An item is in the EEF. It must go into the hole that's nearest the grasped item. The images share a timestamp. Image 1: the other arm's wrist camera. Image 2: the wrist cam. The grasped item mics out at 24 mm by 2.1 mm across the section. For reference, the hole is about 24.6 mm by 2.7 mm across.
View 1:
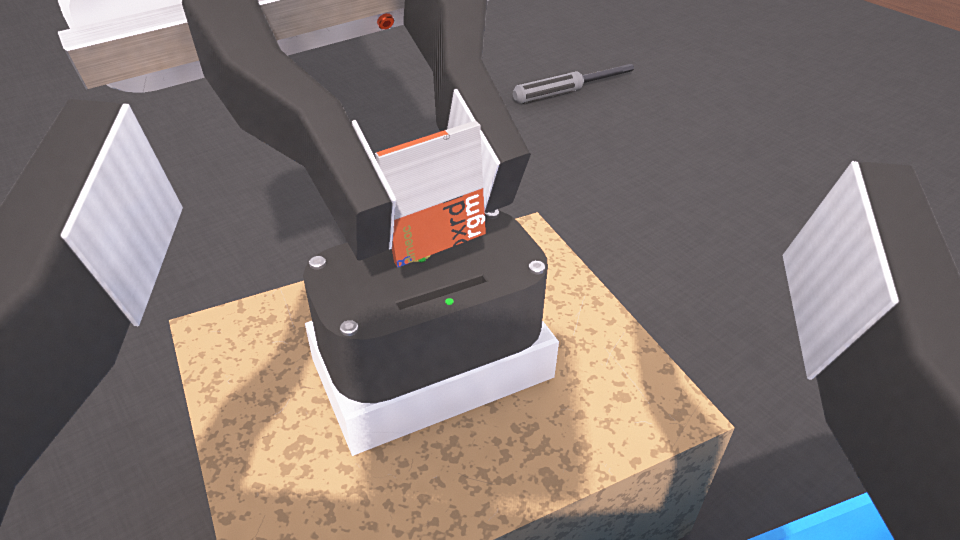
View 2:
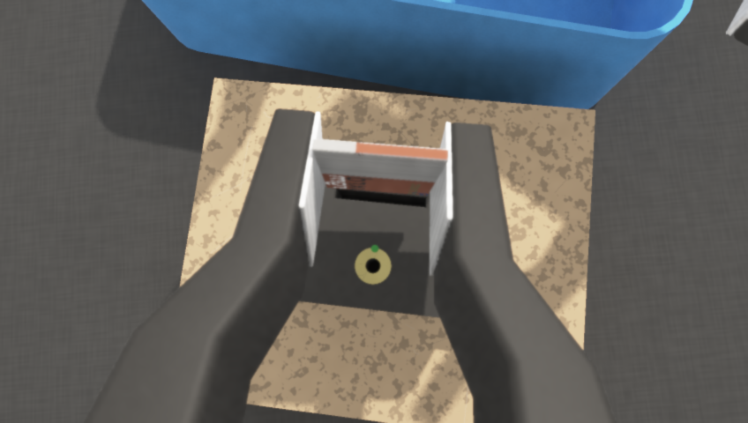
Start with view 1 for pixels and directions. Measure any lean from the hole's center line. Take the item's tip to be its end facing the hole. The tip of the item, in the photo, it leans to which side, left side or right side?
right

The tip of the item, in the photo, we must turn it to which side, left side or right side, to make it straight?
left

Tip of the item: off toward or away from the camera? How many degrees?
Away, 2°

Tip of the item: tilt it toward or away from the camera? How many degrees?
Toward, 2°

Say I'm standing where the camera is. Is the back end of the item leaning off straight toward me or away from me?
Toward

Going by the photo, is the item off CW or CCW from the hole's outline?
It's off 2° CCW.

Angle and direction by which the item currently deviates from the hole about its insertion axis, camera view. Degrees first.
2° counterclockwise
